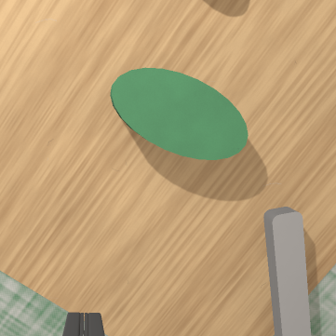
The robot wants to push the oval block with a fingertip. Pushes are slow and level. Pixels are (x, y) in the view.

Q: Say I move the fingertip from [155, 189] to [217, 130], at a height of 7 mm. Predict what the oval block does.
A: It slides, and turns counterclockwise by about 30° (seen from above).
